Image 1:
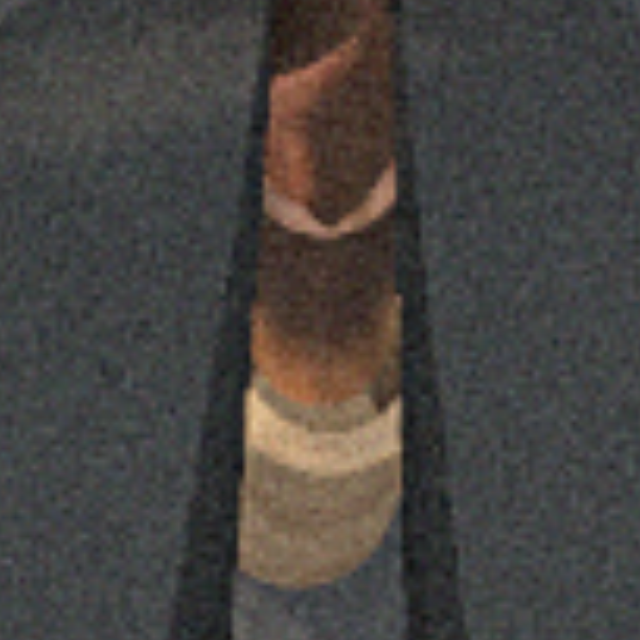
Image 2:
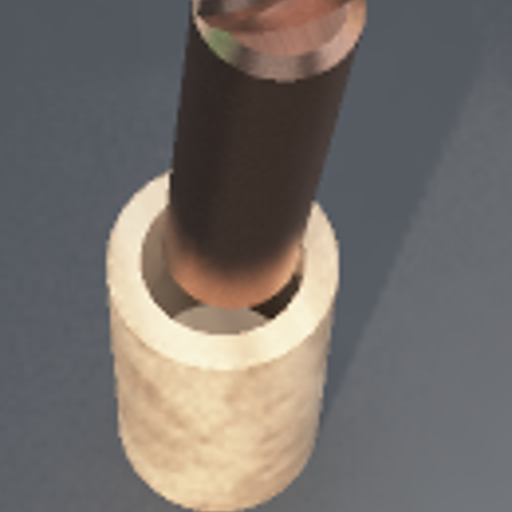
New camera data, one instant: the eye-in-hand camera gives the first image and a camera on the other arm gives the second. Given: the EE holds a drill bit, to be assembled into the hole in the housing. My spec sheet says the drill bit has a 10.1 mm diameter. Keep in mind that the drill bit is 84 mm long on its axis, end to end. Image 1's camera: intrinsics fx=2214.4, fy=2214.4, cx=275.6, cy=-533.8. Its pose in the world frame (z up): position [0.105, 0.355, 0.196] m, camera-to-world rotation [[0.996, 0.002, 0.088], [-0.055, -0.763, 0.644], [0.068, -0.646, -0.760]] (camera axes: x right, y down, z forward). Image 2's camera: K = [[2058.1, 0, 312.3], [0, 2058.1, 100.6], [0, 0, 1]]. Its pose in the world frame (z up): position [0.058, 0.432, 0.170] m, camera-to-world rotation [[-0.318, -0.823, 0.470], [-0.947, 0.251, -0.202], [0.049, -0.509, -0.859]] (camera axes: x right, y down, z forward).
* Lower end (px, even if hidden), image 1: (320, 336)
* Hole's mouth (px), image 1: (326, 346)
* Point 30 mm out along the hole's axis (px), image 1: (366, 182)
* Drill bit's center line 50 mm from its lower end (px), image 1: (325, 59)
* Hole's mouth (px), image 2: (222, 259)
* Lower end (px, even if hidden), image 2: (229, 249)
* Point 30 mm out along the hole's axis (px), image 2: (228, 46)
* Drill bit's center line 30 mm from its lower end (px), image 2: (268, 58)
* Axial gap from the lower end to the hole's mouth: 2.9 mm
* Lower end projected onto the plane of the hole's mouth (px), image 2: (229, 266)
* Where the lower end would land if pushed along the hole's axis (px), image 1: (317, 350)

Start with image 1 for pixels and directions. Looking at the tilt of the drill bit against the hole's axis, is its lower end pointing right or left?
Right

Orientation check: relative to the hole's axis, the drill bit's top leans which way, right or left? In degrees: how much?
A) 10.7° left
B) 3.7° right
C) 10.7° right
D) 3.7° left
D

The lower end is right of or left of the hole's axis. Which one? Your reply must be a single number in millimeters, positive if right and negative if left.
-0.6

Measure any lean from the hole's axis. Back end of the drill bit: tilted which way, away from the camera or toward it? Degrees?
Toward the camera, 3.7°

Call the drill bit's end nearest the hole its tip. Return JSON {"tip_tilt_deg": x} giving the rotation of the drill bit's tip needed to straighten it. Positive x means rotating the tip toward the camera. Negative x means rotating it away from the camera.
{"tip_tilt_deg": 3.7}

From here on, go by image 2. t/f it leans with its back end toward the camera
true

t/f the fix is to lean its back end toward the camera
false
